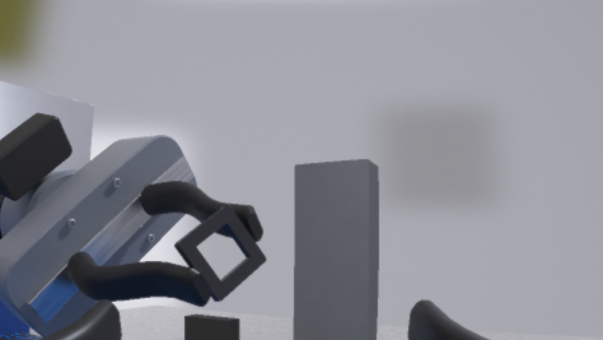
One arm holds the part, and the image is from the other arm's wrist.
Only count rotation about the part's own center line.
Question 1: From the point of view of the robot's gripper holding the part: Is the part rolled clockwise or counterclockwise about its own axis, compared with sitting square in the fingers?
counterclockwise

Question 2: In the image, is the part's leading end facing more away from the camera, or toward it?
toward
